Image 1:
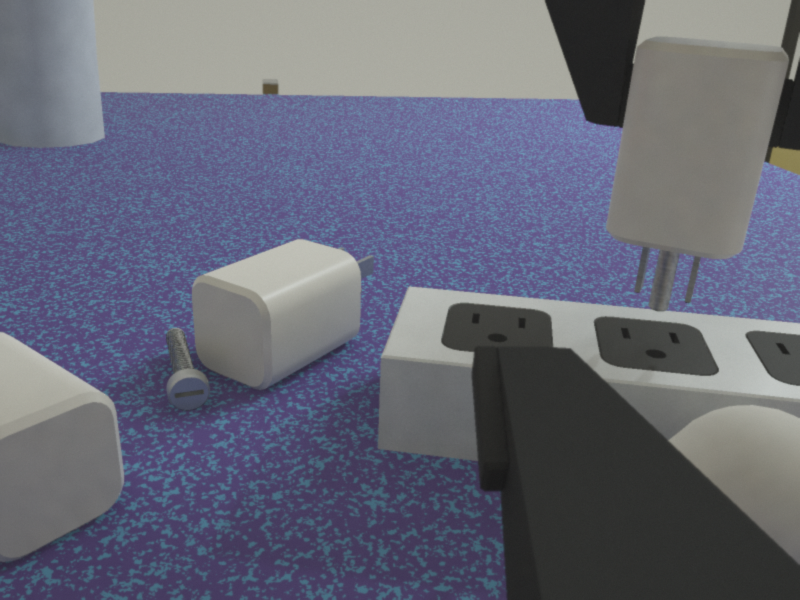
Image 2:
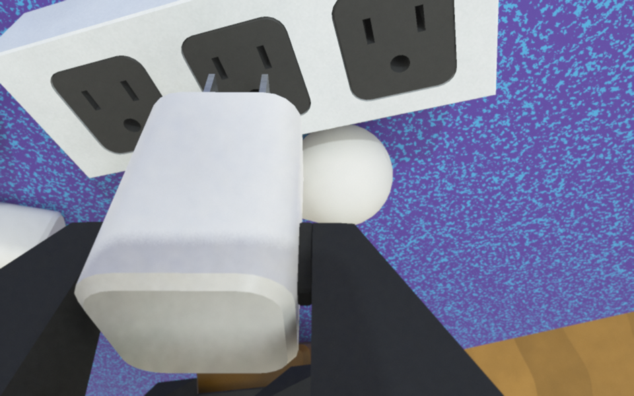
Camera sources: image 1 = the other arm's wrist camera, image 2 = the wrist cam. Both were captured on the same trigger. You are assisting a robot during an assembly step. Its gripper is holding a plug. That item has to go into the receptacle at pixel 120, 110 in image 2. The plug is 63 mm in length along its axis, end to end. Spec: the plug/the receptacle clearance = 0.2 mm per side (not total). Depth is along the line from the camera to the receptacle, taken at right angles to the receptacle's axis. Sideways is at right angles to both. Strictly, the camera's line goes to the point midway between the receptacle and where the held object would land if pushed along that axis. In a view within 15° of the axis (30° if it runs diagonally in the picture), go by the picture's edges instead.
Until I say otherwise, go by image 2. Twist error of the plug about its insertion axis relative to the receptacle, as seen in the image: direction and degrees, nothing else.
clockwise 16°
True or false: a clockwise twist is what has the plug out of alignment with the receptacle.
True
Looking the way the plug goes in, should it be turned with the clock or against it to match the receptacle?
Against it
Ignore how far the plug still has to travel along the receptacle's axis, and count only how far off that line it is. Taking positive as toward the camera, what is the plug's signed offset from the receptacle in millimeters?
+29.1 mm
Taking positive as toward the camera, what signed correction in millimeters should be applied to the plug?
-29.1 mm
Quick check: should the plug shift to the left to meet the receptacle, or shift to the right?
It should shift to the left.
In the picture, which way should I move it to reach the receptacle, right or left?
left
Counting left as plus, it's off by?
-28.3 mm
